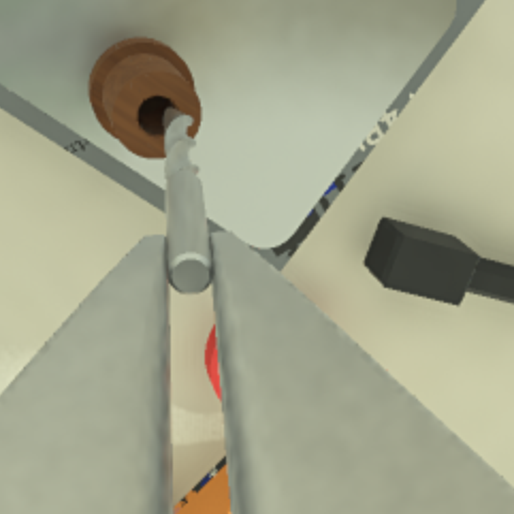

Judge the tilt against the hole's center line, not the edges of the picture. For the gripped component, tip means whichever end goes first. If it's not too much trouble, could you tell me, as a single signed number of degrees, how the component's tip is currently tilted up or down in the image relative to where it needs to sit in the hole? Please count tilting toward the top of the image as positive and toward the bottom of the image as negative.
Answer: +2°
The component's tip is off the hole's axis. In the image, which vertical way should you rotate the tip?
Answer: Down
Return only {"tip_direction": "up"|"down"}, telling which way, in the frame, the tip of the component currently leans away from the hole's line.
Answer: {"tip_direction": "up"}
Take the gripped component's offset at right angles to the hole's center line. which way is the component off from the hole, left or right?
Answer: right
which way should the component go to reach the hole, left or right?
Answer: left
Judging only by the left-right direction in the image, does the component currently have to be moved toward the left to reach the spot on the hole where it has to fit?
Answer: Yes
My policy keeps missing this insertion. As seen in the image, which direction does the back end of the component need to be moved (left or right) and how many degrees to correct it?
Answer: Right, 9 degrees
